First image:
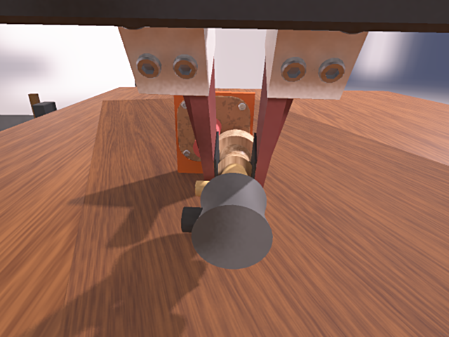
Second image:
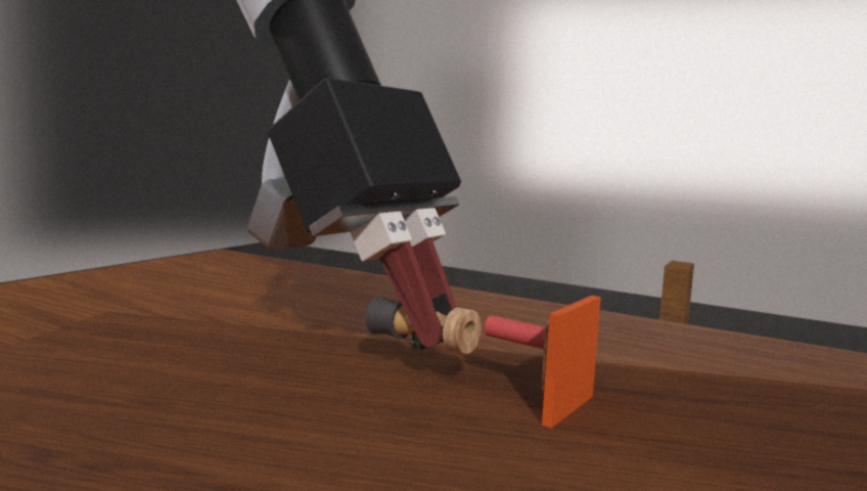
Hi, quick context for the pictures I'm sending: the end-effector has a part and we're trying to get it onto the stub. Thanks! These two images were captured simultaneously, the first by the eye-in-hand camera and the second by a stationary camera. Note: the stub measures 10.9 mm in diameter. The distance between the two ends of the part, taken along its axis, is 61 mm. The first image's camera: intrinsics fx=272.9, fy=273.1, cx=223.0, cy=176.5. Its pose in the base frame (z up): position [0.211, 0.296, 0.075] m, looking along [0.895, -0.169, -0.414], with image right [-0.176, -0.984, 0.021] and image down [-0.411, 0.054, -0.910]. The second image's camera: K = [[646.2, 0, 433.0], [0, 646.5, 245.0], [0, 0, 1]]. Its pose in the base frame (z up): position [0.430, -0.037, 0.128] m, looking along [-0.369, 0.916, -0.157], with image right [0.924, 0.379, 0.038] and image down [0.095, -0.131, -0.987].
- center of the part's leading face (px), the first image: [235, 152]
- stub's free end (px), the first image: [204, 148]
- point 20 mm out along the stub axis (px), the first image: [198, 163]
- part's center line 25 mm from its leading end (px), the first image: [234, 177]
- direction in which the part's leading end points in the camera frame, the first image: [0.05, -0.45, 0.89]
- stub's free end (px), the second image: [489, 325]
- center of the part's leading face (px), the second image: [469, 332]
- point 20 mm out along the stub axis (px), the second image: [458, 318]
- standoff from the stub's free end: 3.0 mm
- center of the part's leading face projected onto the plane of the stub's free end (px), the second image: [474, 333]
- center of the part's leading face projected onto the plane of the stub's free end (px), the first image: [235, 150]
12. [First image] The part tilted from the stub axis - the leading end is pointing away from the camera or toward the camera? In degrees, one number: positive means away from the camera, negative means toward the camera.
-2
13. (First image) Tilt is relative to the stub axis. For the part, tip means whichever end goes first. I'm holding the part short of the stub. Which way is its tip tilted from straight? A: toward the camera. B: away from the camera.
A
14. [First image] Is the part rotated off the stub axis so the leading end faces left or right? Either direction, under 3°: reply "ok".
ok
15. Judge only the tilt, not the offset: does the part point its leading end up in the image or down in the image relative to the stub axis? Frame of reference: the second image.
up
